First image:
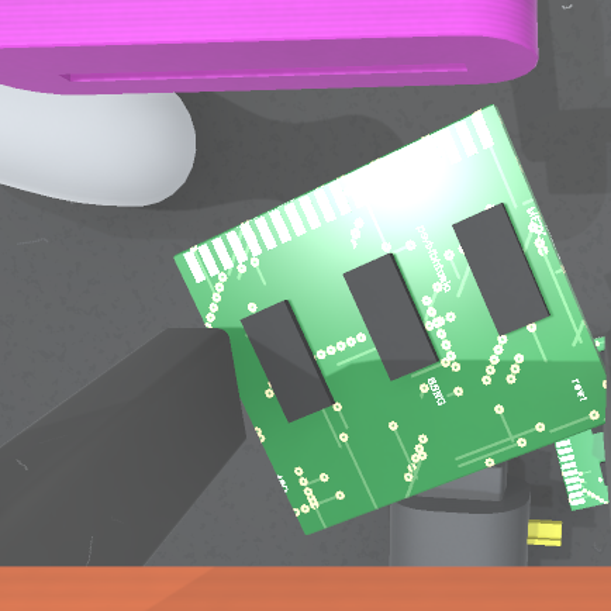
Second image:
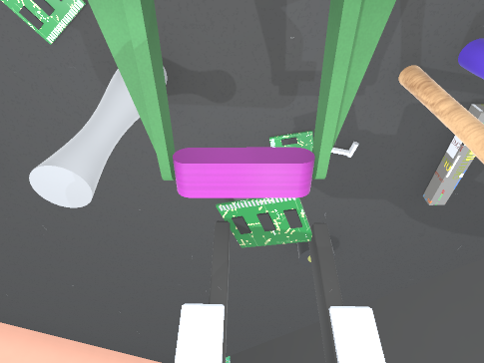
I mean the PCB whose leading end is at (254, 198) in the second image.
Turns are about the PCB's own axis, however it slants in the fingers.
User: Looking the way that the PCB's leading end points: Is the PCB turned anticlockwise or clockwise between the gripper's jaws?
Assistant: Anticlockwise
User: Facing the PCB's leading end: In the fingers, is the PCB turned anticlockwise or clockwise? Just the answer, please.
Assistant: Clockwise
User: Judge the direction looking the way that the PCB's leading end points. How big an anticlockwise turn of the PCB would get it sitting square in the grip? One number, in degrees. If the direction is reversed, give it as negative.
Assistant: -9
